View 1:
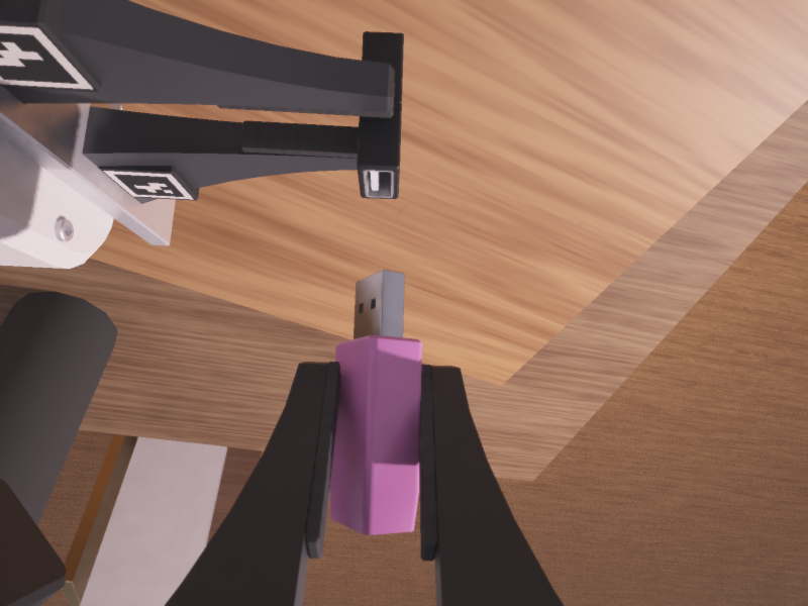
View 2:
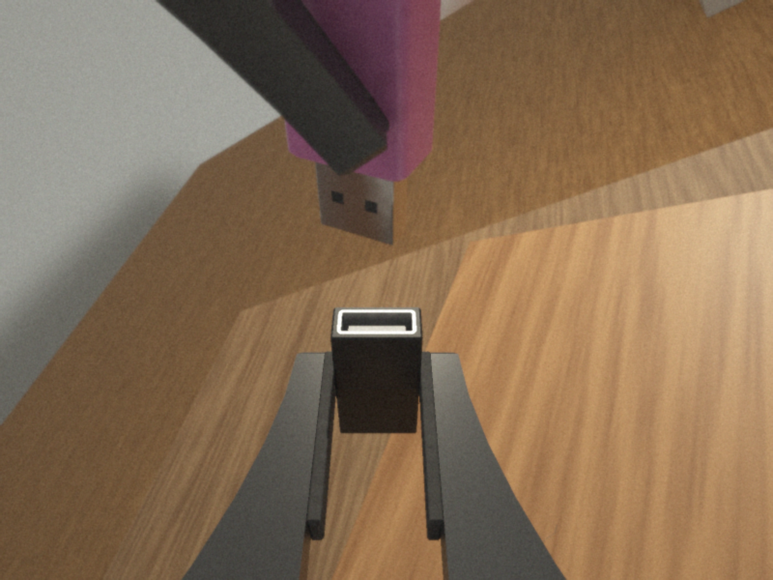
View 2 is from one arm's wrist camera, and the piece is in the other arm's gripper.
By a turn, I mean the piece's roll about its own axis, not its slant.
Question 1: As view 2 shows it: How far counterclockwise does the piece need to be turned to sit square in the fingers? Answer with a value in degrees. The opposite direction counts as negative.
27
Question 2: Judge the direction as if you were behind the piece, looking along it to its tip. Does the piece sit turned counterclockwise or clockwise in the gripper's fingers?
clockwise
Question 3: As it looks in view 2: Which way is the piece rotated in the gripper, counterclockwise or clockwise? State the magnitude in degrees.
clockwise, 27 degrees
